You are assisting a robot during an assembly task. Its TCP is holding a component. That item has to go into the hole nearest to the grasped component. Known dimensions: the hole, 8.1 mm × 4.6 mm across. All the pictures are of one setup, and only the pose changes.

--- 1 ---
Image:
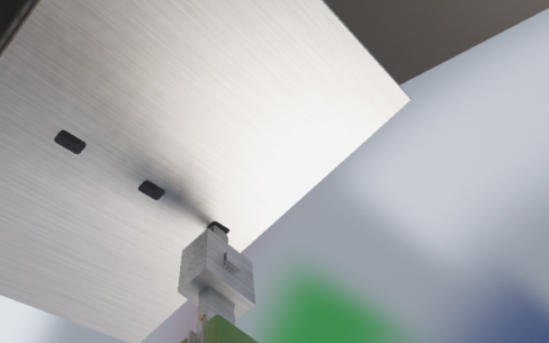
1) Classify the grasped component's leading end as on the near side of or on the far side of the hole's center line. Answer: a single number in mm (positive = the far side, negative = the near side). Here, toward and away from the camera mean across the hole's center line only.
0

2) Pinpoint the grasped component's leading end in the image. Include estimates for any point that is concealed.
(217, 231)

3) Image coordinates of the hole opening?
(218, 229)

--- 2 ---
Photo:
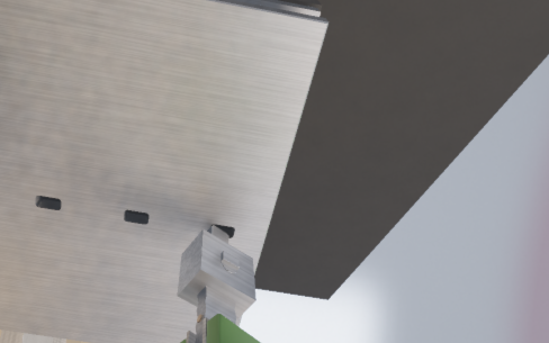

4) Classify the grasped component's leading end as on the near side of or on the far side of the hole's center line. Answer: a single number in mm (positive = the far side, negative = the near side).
0

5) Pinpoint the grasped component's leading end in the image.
(217, 231)

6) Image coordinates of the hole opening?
(222, 231)
